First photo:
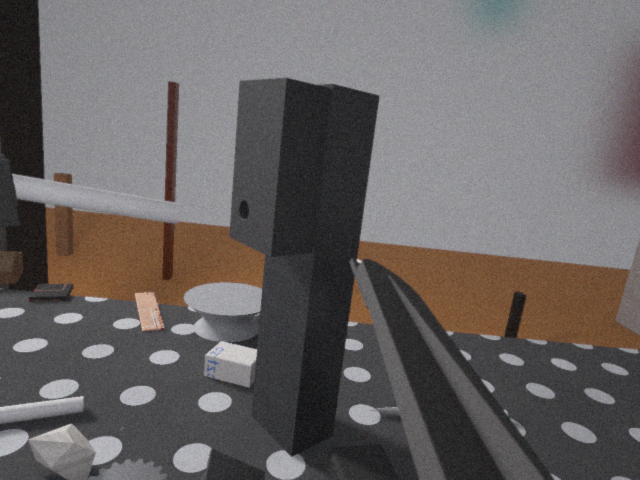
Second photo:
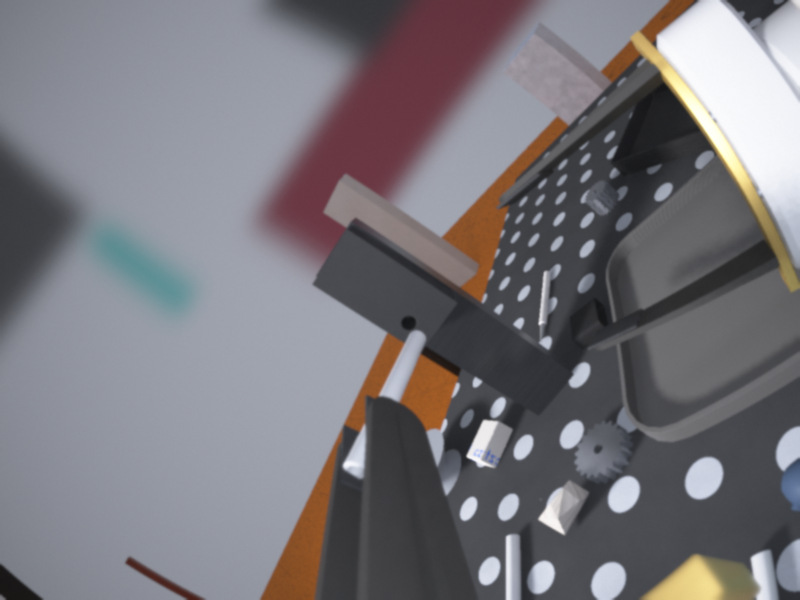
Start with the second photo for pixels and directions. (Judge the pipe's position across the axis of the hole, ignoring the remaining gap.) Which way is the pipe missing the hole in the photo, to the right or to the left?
It's missing it to the right.
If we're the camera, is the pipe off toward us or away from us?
toward us
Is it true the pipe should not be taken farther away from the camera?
No
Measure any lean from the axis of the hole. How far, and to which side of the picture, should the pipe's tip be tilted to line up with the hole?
18° to the left
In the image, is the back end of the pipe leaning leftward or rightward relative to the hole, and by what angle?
Leftward, 18°
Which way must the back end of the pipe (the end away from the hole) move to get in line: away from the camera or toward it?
Toward it
